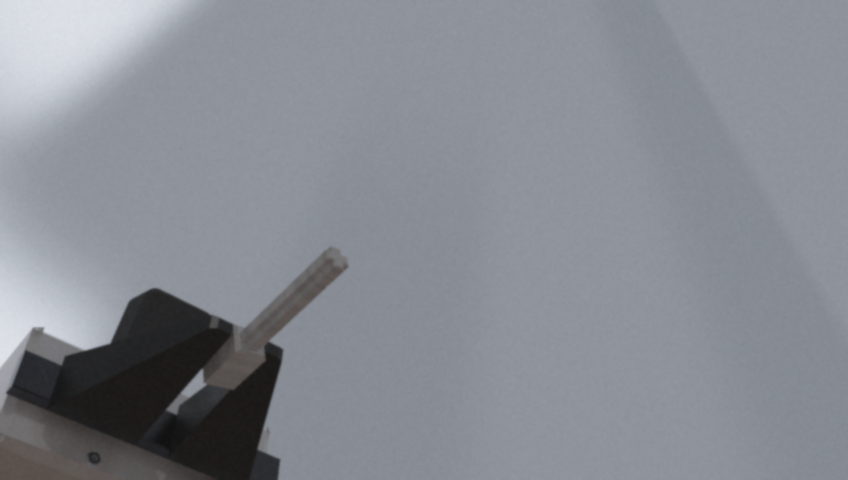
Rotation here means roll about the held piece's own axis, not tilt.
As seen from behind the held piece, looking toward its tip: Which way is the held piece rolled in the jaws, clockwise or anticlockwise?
clockwise

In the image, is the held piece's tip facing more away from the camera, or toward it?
toward

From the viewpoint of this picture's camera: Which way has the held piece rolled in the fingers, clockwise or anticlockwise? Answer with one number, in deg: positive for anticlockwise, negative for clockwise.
+13.7

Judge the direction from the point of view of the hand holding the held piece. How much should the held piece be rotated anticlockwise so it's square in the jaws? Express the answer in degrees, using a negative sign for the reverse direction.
+13.7

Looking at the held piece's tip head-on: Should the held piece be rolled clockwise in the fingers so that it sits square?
yes
